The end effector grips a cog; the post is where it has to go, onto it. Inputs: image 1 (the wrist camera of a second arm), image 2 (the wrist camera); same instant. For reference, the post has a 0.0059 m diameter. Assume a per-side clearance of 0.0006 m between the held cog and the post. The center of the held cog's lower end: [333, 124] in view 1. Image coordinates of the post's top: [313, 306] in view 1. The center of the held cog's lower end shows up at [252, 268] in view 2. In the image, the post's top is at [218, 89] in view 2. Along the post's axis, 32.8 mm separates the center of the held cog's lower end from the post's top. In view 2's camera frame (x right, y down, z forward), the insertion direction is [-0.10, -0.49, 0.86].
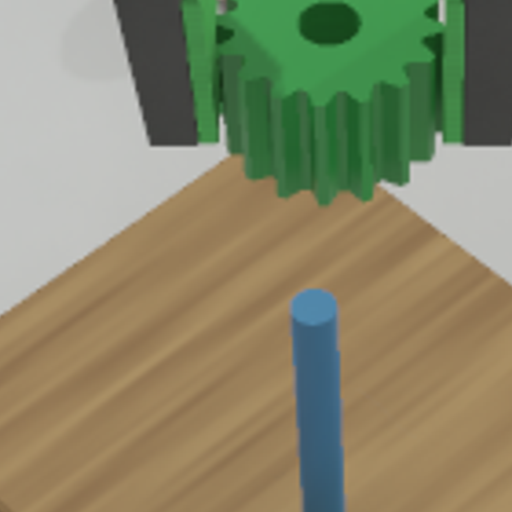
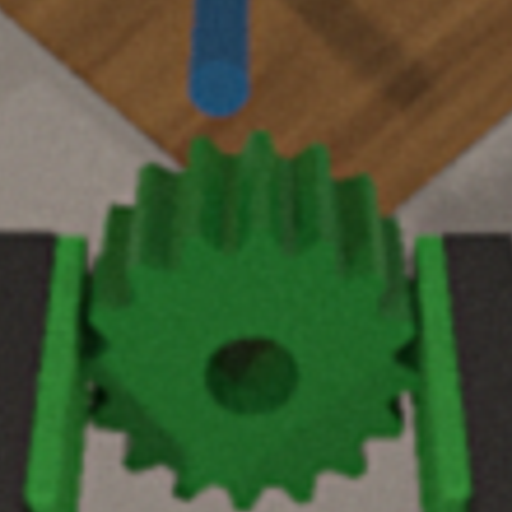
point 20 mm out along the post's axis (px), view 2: [214, 186]
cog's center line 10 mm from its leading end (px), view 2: [251, 334]
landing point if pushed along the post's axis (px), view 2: [252, 96]
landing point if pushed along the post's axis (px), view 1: [340, 311]

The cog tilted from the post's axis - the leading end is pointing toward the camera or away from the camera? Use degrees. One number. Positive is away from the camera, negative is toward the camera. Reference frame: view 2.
0

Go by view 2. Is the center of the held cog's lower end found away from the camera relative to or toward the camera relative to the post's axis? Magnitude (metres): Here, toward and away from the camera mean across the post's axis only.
0.0006 m away
